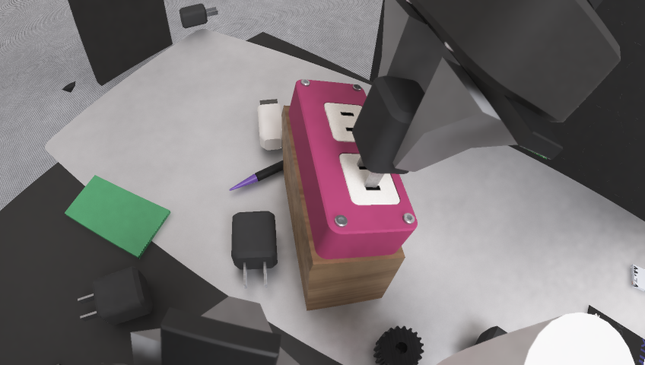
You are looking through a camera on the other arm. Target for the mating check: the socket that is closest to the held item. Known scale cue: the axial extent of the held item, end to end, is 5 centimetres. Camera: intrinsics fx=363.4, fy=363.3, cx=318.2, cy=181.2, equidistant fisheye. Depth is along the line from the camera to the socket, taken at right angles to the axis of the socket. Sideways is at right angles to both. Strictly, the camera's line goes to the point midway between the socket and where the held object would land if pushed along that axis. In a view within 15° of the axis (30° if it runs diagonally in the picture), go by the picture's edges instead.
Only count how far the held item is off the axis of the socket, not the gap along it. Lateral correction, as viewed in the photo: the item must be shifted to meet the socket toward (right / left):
Right
